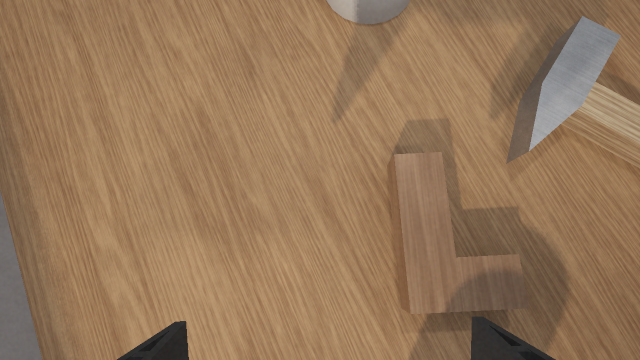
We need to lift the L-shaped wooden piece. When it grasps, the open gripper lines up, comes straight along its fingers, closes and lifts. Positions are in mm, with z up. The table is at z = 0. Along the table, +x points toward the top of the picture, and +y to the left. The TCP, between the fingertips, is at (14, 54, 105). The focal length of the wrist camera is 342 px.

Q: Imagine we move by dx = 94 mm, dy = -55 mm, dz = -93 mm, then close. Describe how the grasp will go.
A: It's held firmly, and lifts cleanly.

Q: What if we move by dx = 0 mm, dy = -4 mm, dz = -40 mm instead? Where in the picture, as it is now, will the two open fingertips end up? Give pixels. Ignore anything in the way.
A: (230, 324) and (444, 320)

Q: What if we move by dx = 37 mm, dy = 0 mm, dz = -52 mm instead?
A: (233, 242) and (422, 239)
